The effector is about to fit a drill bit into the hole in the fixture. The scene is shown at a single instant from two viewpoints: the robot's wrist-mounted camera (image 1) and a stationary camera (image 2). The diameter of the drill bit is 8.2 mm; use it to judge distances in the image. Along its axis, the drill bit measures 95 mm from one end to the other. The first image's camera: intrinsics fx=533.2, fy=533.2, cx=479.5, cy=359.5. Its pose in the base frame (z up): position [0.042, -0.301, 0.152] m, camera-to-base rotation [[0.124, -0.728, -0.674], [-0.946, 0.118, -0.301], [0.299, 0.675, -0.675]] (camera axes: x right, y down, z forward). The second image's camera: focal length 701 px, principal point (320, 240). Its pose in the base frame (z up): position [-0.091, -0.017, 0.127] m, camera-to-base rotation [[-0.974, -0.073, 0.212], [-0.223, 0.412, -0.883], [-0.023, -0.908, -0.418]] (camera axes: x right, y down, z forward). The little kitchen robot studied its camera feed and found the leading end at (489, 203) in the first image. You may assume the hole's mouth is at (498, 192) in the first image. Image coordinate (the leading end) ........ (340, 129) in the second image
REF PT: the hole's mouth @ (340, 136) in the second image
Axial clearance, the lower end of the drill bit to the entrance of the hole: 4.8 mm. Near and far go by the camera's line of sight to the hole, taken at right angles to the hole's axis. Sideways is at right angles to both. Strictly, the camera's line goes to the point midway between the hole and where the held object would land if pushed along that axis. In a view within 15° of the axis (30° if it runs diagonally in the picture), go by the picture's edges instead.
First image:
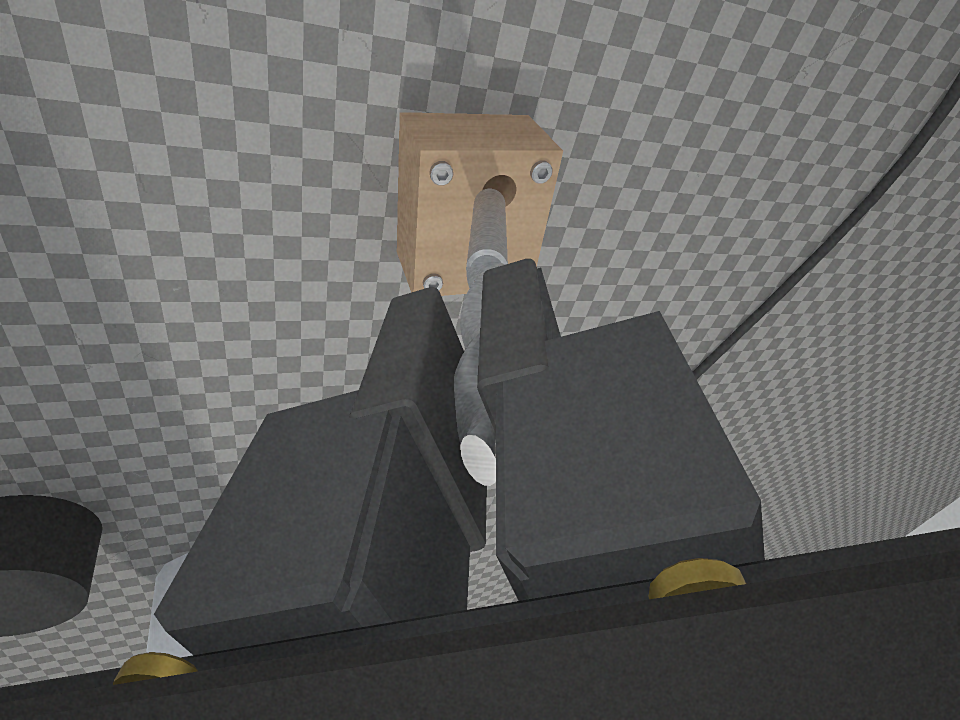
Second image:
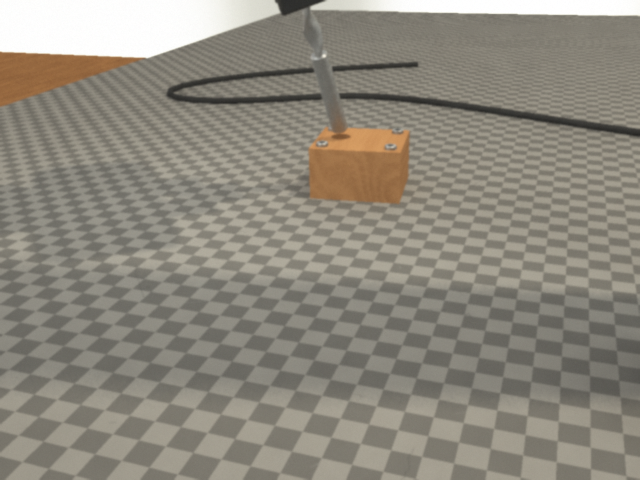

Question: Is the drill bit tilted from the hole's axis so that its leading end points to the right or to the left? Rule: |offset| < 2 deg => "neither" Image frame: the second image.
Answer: right

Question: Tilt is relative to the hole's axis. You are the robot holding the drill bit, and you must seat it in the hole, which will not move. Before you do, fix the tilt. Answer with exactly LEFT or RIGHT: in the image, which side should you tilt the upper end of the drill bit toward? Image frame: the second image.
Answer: RIGHT

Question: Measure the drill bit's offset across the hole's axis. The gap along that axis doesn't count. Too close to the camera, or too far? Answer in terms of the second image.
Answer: Too close.

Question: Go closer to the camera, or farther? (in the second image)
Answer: Farther.

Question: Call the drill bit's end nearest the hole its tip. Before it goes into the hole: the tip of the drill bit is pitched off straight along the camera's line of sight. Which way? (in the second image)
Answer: Away from the lens

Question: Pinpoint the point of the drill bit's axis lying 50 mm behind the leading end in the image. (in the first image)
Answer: (486, 286)

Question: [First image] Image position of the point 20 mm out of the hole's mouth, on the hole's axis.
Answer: (525, 230)

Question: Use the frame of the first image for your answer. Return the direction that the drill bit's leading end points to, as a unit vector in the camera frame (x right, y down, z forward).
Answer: [0.03, -0.55, 0.83]

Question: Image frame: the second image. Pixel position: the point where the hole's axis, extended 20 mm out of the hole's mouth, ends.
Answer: (340, 97)

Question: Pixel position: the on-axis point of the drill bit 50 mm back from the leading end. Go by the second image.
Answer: (314, 39)

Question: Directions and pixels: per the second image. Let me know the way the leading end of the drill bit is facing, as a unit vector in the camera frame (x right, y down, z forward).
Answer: [0.25, 0.71, 0.66]

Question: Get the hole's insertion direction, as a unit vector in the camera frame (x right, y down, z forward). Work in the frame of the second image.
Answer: [0.02, 0.91, 0.42]

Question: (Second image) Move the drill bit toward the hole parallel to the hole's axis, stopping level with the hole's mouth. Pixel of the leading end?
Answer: (340, 139)

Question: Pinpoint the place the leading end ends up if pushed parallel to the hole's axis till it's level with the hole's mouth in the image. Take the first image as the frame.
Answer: (484, 194)
